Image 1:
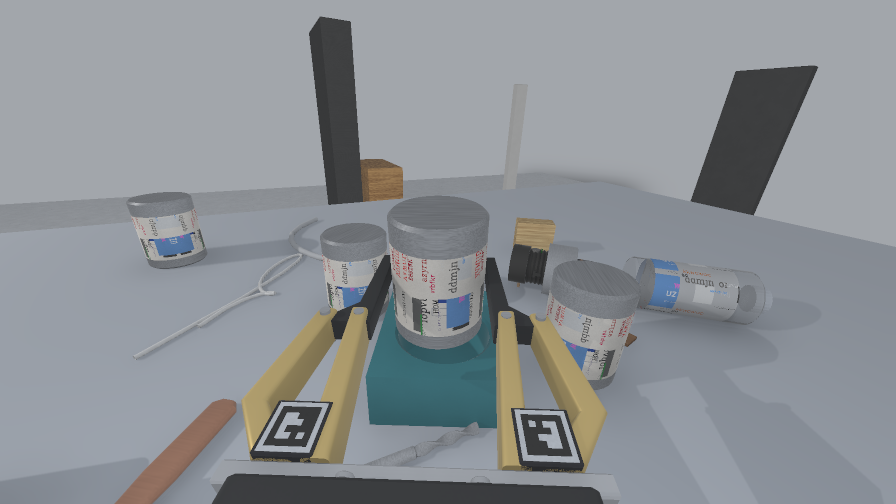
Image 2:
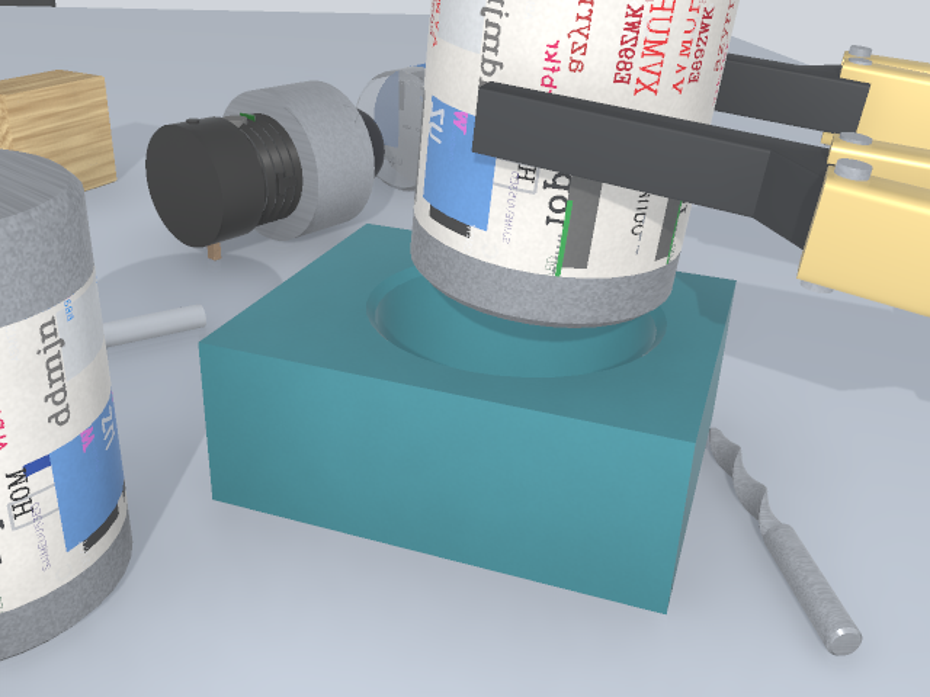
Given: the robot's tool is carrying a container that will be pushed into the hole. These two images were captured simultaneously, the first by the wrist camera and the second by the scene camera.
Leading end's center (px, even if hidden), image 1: [438, 320]
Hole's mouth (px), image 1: [444, 329]
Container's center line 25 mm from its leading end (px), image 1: [438, 288]
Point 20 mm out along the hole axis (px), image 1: [445, 304]
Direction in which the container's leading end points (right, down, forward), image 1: [-0.01, 0.88, 0.47]
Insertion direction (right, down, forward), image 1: [-0.04, 0.92, 0.40]
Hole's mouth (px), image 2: [515, 307]
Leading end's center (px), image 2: [539, 270]
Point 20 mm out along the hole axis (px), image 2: [521, 220]
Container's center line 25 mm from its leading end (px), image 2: [558, 155]
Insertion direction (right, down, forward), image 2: [-0.04, 0.90, 0.44]
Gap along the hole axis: 11 mm
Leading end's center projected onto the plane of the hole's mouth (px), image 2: [536, 318]
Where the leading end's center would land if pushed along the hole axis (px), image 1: [438, 334]
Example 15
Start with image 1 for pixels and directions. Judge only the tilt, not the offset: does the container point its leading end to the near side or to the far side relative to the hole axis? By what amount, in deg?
Far side, 5°
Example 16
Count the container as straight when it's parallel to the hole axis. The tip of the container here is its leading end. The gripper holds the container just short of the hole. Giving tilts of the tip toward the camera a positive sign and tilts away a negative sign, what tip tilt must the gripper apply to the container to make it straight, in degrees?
+5°
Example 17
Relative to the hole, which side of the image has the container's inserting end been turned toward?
Right
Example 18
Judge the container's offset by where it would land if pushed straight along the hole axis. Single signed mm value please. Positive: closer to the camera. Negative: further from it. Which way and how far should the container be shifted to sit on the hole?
-6
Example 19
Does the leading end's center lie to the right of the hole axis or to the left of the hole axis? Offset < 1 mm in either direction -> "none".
Left
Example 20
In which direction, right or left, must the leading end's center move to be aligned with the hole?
Right
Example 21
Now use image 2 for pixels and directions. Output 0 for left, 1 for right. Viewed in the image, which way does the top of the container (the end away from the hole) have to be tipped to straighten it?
0
